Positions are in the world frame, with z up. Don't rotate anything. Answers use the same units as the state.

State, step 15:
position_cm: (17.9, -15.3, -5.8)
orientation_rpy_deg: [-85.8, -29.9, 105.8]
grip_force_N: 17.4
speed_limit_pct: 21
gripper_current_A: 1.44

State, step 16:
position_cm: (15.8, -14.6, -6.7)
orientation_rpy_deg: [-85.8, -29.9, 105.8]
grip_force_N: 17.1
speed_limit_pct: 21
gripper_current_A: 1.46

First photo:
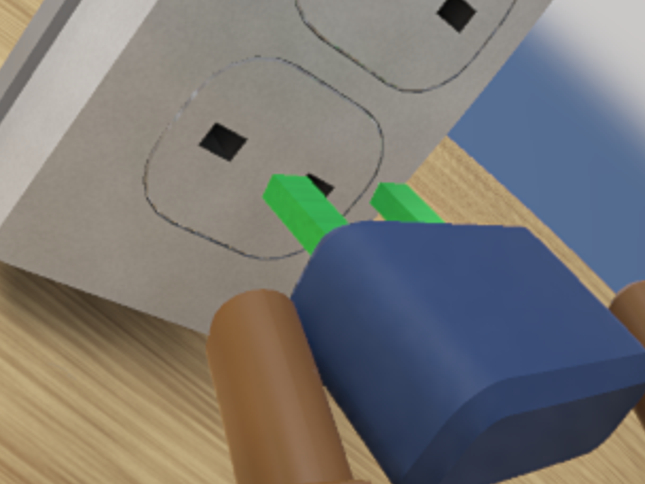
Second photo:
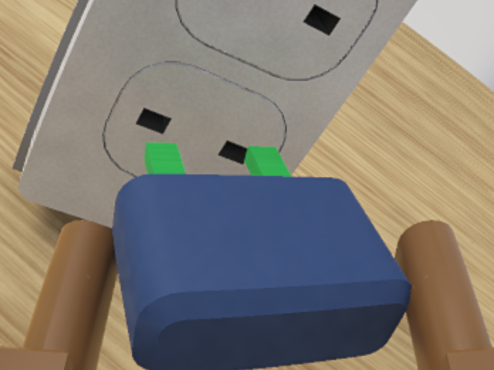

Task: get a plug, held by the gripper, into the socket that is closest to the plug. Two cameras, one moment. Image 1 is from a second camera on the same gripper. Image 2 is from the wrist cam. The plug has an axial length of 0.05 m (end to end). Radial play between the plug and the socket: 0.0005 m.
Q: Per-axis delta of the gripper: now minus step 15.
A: (-2.1, 0.7, -0.9)
